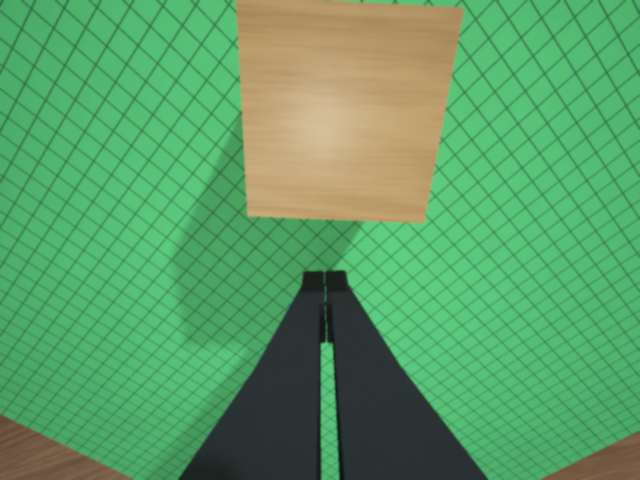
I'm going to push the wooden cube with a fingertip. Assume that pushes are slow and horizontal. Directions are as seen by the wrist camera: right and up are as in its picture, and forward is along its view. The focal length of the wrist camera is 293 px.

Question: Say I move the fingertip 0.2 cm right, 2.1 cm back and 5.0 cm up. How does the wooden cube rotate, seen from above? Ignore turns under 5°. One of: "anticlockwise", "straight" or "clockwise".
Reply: straight
